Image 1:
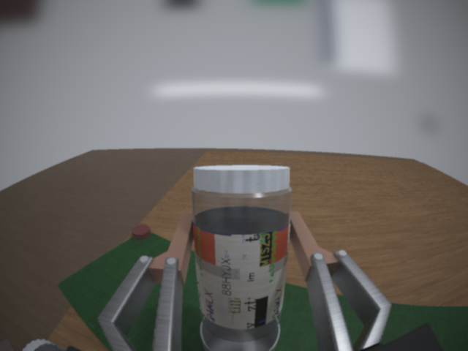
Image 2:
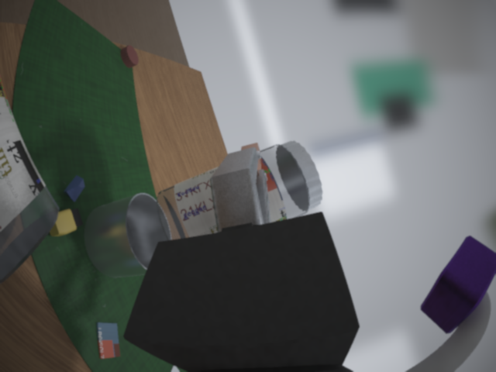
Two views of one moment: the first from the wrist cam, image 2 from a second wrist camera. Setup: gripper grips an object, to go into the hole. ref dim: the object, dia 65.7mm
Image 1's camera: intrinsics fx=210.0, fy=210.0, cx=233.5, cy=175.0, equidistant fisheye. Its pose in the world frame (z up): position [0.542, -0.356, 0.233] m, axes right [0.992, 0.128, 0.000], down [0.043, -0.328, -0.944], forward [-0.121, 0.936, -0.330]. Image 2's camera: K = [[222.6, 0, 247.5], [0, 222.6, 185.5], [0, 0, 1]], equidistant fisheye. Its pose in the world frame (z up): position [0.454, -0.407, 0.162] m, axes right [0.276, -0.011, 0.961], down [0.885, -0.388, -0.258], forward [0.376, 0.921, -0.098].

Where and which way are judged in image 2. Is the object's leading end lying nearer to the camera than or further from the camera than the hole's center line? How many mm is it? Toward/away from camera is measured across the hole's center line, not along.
0.0 mm
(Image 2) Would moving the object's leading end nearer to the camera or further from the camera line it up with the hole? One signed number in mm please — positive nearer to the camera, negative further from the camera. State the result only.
0.0
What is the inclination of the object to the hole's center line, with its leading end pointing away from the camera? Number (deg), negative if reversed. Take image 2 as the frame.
-11.5
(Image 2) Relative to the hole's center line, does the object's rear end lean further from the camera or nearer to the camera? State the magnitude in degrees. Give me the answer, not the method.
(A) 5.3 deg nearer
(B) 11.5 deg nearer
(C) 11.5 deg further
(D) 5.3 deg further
C
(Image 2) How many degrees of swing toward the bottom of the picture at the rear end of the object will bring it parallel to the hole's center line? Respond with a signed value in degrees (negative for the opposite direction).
8.5
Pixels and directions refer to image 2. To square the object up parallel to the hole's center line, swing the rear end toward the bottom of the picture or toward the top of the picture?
Down
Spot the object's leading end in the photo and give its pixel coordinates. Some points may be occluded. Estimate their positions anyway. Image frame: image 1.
[240, 315]
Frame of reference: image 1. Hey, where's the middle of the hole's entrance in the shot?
[240, 327]
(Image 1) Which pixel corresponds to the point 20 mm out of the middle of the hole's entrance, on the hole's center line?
[240, 316]
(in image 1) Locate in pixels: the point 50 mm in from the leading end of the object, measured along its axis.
[241, 266]
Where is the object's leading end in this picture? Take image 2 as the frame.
[173, 227]
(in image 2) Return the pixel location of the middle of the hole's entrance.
[151, 232]
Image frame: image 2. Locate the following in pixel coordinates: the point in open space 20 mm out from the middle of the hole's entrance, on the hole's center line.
[170, 228]
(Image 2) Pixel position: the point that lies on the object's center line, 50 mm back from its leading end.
[227, 205]
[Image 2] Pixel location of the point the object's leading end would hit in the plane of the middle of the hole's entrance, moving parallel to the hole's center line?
[151, 232]
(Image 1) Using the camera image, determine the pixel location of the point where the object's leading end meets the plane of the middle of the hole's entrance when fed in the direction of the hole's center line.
[240, 327]
